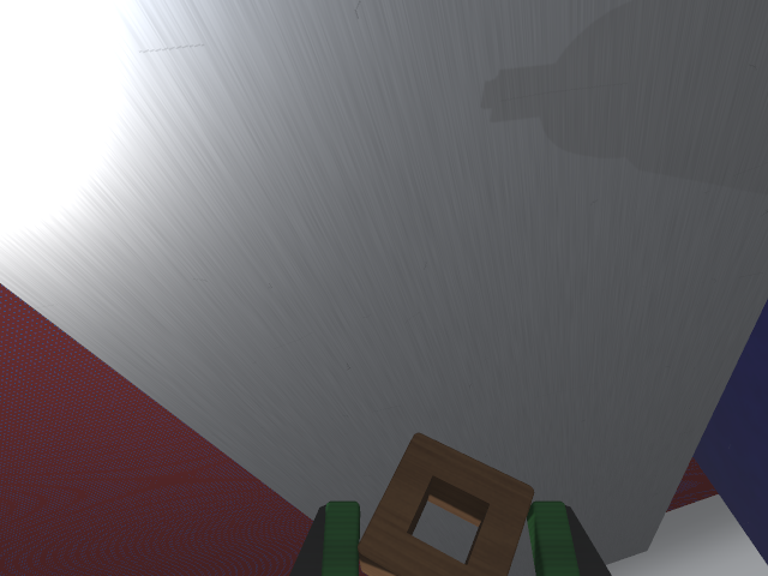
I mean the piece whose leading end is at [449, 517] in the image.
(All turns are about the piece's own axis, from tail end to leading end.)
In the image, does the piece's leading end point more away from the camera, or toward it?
Toward

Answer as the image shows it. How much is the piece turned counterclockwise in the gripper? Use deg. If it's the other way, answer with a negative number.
-27
